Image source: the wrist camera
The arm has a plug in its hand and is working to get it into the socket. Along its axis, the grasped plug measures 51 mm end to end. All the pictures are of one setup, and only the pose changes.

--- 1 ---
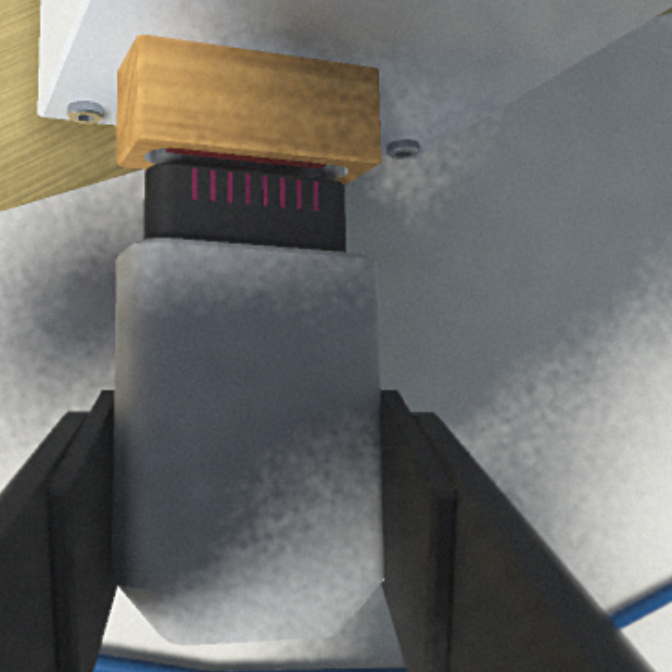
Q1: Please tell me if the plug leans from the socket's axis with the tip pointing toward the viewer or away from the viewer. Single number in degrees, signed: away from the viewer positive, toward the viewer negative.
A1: -0.3
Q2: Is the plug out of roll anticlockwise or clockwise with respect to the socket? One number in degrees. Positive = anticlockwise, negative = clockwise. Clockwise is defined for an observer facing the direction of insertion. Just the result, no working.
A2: 0.0
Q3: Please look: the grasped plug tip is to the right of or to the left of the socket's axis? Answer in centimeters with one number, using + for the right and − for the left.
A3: -0.02
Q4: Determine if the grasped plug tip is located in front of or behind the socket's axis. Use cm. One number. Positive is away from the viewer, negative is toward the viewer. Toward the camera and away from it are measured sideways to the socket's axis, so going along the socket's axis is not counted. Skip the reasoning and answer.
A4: -0.01
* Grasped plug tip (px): (247, 178)

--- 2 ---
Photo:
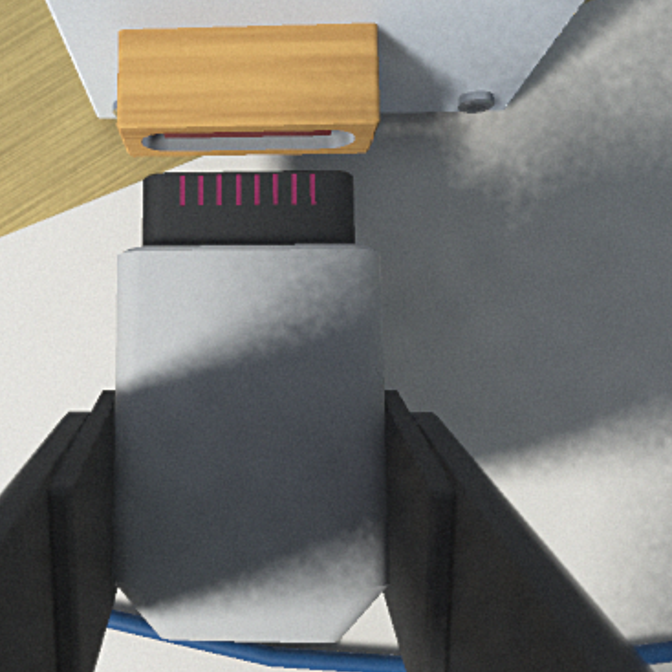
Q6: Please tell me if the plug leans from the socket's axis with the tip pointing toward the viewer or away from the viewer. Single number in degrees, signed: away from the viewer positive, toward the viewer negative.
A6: 0.0
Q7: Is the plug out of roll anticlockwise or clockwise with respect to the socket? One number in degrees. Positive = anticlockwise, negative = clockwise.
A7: 0.0
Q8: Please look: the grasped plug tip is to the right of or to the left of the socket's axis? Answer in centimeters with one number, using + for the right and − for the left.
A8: 0.00
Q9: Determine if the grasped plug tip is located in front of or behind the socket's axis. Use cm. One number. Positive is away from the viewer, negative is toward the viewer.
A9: 0.00
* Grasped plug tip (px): (247, 178)

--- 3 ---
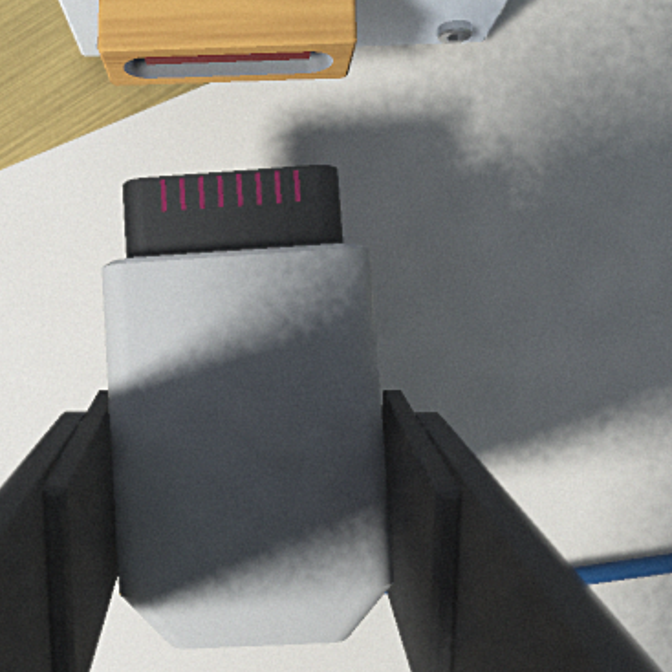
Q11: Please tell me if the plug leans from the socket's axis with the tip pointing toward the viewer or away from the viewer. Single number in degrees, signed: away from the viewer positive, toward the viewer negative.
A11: -4.0
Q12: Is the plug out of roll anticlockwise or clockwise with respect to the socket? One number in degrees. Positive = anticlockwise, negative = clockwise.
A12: 0.0
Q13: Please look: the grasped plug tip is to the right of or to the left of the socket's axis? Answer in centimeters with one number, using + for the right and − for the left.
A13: 0.00
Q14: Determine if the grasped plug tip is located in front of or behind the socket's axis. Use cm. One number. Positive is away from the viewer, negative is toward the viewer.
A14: -0.33
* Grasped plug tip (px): (229, 176)

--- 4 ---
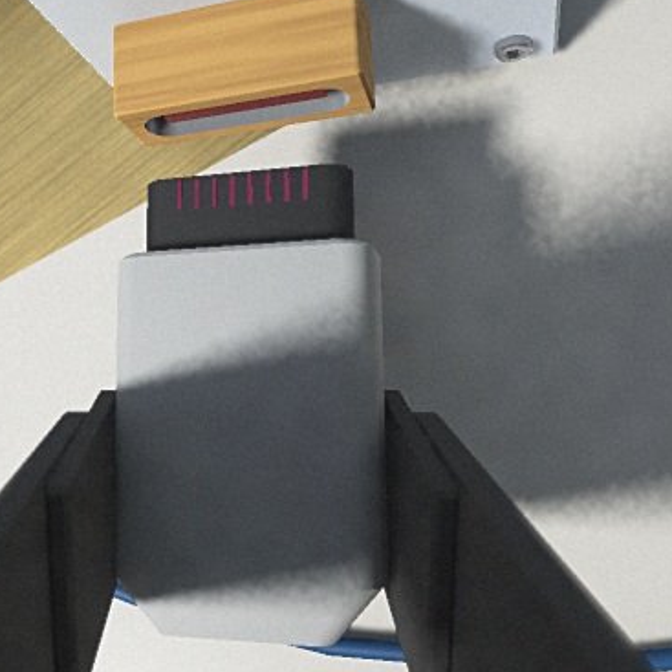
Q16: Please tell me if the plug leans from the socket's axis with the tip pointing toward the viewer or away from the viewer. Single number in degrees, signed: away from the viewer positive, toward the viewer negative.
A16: -3.5
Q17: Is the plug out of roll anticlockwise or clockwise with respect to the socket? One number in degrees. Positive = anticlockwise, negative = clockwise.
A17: -1.8
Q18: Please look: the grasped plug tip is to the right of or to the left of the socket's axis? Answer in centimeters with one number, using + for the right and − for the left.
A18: 0.02
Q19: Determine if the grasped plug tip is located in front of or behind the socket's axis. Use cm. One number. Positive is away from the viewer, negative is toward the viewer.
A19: 0.00
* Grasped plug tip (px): (247, 178)

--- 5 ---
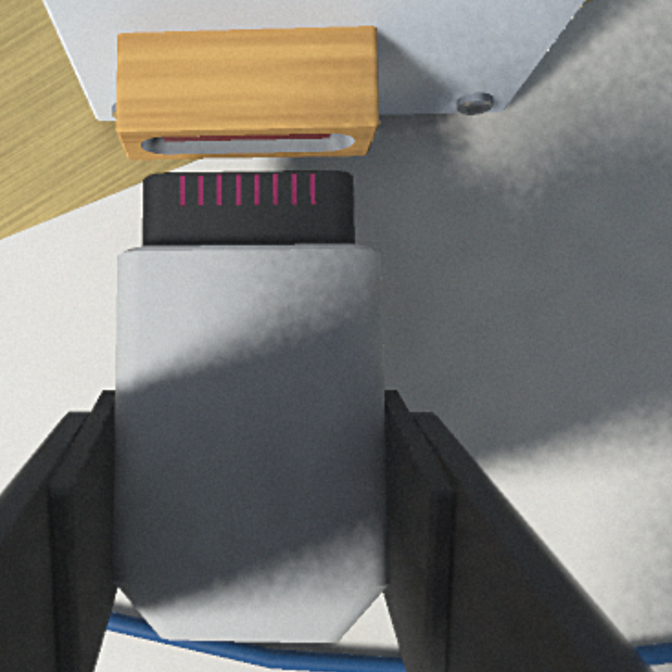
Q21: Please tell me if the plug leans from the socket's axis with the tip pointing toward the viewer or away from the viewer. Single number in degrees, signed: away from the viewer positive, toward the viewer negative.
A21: 0.2
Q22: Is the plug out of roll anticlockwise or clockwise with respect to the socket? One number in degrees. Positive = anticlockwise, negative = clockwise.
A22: 0.0
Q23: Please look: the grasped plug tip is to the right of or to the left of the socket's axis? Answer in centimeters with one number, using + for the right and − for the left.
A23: 0.01
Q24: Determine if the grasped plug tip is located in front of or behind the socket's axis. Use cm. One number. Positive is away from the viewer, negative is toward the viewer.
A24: 0.00
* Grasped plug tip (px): (247, 178)

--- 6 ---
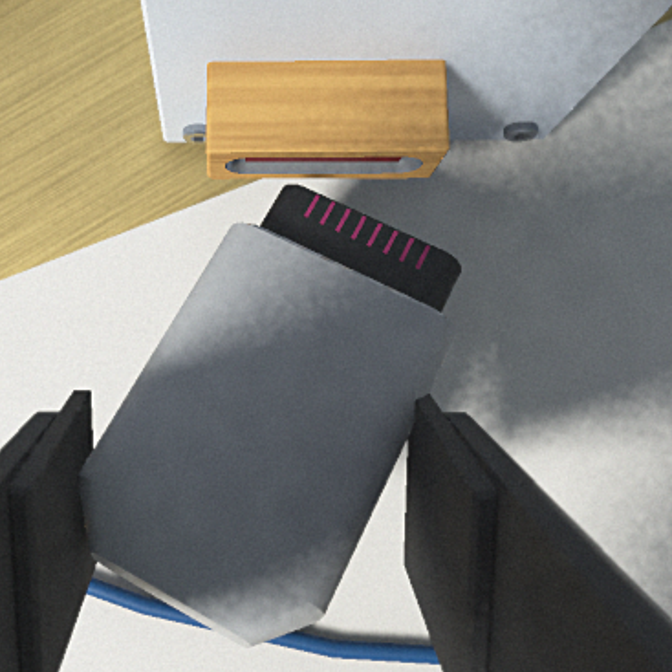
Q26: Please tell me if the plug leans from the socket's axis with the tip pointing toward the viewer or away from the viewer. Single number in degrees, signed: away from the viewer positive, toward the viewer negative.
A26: 19.6
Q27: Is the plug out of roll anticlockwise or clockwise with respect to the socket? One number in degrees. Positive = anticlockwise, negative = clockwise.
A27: 1.8
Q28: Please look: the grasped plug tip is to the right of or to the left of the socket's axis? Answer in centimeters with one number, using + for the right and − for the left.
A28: 0.56
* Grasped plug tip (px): (369, 229)
